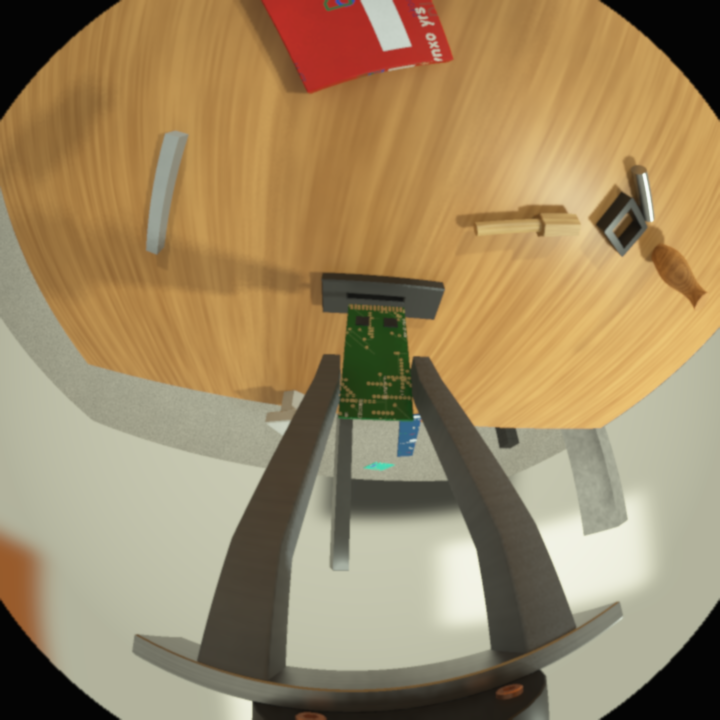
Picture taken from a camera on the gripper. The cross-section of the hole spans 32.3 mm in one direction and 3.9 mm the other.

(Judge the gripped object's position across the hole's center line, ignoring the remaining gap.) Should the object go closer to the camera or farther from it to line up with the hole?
Farther
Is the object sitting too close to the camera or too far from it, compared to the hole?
Too close
